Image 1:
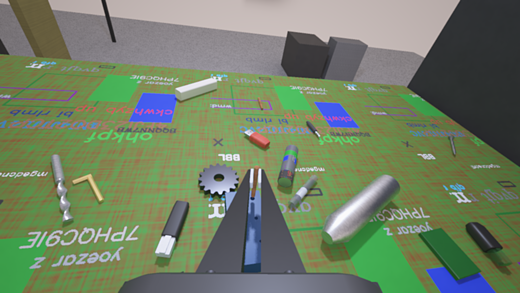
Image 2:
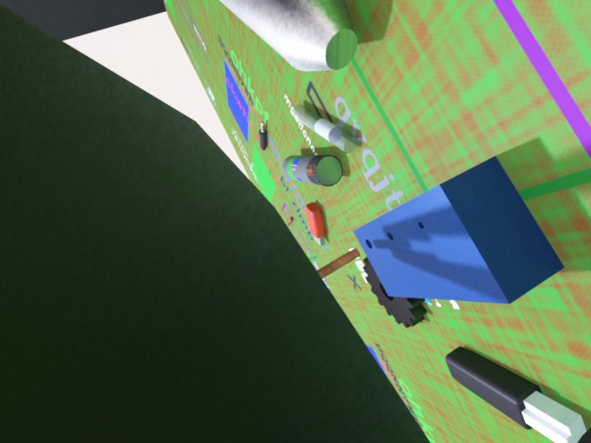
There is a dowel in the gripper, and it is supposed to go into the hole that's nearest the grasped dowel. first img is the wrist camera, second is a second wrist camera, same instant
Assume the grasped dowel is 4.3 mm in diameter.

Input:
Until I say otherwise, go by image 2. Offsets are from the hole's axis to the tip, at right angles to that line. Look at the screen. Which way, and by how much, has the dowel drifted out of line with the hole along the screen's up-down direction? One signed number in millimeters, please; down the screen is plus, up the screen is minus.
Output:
+0.8 mm
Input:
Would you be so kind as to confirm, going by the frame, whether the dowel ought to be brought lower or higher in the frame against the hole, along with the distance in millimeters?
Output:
Higher, 0.8 mm
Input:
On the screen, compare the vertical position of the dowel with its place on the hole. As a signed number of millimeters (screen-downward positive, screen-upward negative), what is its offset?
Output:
+0.8 mm
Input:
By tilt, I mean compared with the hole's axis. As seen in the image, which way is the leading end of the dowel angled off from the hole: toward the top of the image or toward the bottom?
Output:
top
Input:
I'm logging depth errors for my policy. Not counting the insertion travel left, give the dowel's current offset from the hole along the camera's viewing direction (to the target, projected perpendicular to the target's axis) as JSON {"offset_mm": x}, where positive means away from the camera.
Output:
{"offset_mm": -2.1}
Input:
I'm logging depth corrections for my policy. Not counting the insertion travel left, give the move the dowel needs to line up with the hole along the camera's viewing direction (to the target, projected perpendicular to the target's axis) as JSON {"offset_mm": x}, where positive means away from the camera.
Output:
{"offset_mm": 2.1}
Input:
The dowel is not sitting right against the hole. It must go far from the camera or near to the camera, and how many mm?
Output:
Far from the camera, by 2.1 mm.
